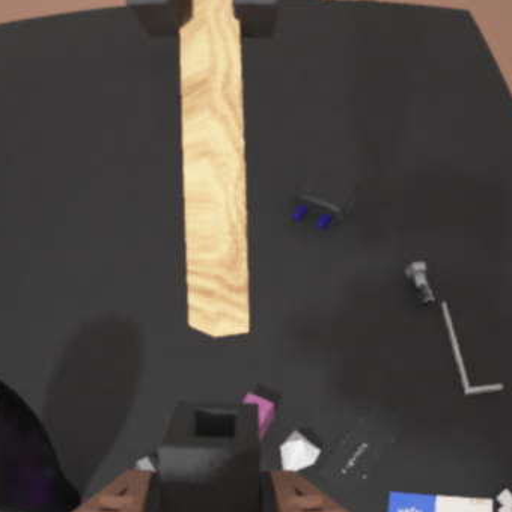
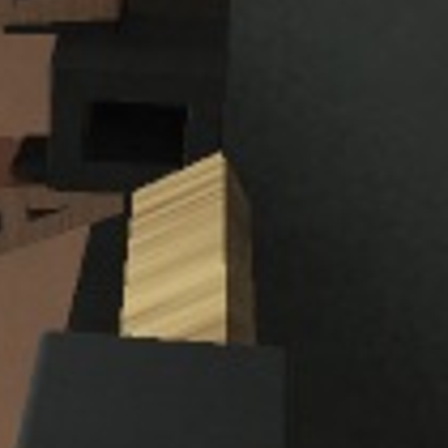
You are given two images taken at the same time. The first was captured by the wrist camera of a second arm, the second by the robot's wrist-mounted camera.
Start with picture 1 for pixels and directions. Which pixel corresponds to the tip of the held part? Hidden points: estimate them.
(217, 328)
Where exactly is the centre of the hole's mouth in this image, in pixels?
(213, 422)
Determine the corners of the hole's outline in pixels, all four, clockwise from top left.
(194, 408), (236, 410), (234, 437), (187, 435)
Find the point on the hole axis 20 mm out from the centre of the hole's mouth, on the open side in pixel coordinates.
(214, 313)
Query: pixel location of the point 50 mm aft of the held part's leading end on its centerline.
(209, 57)
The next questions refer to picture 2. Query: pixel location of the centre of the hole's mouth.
(134, 134)
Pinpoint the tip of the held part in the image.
(190, 197)
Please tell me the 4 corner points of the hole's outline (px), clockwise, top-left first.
(85, 100), (187, 106), (183, 167), (82, 161)
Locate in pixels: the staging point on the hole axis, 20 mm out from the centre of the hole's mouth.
(124, 208)
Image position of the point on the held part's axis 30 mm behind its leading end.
(188, 321)
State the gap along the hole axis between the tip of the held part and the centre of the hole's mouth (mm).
16 mm
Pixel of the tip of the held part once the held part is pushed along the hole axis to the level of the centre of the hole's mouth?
(194, 139)
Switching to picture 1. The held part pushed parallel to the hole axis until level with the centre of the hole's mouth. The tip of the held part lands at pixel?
(217, 407)
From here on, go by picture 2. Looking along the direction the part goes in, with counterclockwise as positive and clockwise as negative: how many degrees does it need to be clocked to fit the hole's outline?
-30°
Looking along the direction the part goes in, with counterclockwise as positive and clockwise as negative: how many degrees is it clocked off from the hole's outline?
30°
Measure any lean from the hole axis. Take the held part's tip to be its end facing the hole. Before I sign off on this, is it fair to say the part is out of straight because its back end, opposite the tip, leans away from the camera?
No
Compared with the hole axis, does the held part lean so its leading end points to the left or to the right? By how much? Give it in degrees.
left, 1°
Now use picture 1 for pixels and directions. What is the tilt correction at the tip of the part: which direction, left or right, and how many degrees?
Left, 2°
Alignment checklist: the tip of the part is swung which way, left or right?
right
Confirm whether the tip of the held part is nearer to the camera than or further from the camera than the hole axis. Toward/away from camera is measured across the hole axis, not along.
further
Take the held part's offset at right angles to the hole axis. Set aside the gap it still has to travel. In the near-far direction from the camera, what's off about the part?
It's too far from the camera.
